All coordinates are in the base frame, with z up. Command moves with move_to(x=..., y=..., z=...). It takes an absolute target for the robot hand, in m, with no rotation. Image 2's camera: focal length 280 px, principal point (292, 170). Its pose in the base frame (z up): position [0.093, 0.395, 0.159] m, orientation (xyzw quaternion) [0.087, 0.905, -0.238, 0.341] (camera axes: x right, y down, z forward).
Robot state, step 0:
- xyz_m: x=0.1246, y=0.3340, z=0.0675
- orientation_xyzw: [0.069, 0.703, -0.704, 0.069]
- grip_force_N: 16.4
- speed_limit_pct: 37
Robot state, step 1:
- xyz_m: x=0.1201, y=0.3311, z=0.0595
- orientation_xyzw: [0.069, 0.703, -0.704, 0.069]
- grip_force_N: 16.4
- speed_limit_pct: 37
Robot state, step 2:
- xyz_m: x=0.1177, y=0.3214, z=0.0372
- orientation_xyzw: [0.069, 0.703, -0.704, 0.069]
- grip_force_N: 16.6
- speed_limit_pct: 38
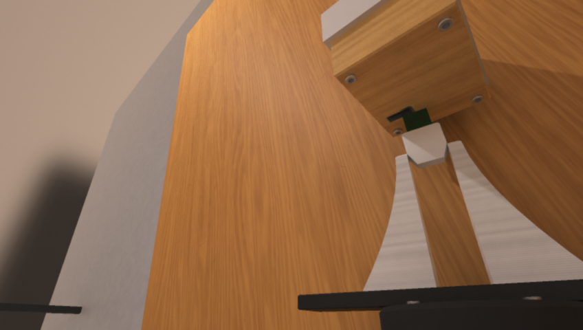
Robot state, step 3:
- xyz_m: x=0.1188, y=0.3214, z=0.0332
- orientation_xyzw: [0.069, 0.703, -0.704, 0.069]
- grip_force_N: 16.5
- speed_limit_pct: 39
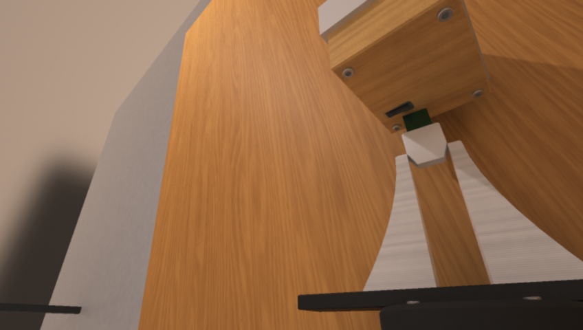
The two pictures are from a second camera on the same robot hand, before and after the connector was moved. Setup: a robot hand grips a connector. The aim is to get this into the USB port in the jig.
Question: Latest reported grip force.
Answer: 16.5 N

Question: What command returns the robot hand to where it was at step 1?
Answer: move_to(x=0.1201, y=0.3311, z=0.0595)
